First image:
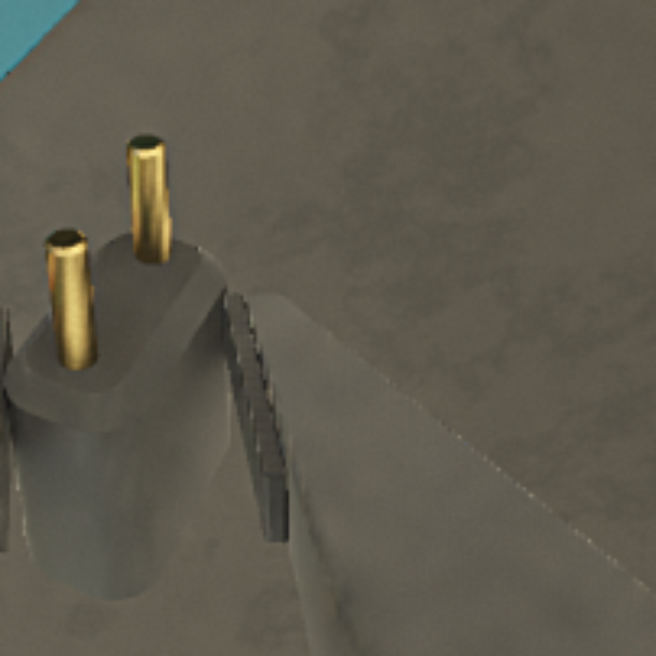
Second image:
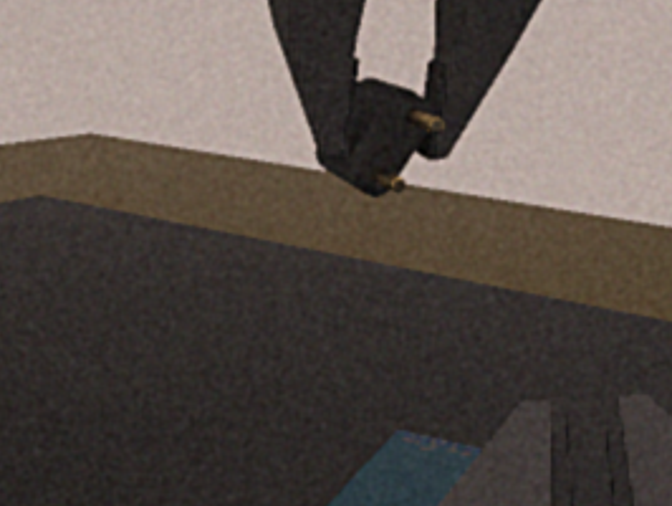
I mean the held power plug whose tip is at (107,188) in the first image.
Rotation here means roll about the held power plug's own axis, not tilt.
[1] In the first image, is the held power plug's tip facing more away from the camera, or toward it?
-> toward

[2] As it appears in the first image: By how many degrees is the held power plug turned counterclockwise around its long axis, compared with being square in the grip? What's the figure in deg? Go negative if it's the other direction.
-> -29.5
